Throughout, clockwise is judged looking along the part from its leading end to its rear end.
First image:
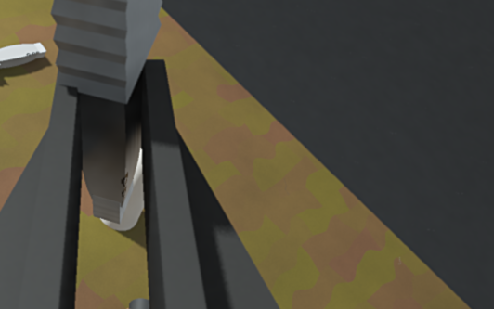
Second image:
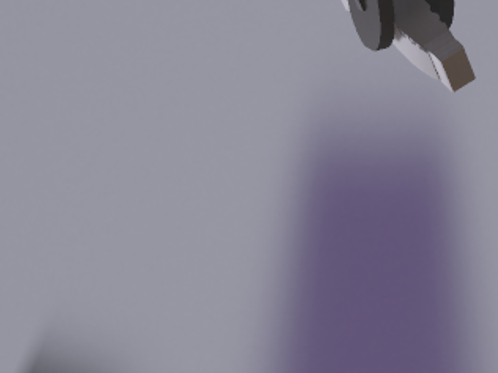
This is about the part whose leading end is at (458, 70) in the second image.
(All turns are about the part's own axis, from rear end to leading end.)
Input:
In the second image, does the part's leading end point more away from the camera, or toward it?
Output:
Toward
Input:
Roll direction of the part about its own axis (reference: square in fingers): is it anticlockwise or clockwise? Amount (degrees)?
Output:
Anticlockwise, 19°
